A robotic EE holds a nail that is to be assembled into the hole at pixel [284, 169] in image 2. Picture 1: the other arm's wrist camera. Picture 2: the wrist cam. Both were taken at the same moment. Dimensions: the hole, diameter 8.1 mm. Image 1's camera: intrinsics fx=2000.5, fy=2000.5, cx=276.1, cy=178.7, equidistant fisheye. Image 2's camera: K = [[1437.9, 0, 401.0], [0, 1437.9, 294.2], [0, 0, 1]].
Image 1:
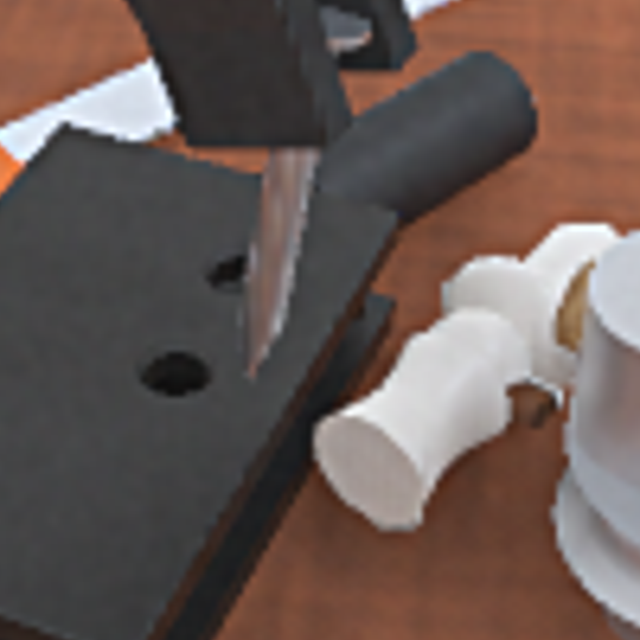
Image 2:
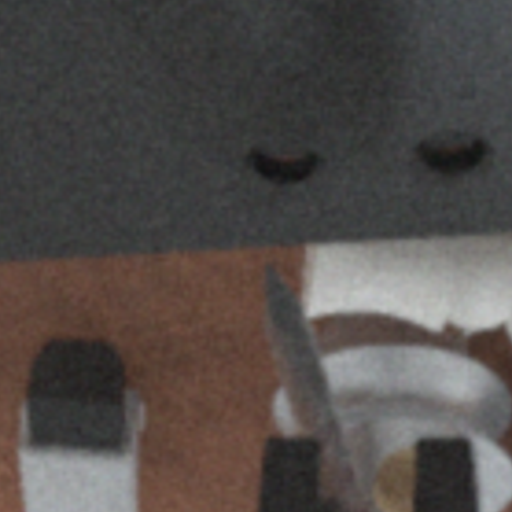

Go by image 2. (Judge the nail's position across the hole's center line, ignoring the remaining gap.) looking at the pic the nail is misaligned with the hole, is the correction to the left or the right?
to the right
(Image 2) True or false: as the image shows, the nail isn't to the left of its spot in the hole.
False
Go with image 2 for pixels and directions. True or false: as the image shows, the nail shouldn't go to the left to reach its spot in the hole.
True
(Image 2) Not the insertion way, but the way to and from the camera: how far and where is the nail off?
11.9 mm too far from the camera
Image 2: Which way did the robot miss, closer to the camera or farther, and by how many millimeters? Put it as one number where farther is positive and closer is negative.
+11.9 mm
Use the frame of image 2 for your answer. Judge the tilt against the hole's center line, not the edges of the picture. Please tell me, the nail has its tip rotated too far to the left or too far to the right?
Too far to the left.
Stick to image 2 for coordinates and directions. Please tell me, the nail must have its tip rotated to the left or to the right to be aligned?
To the right.
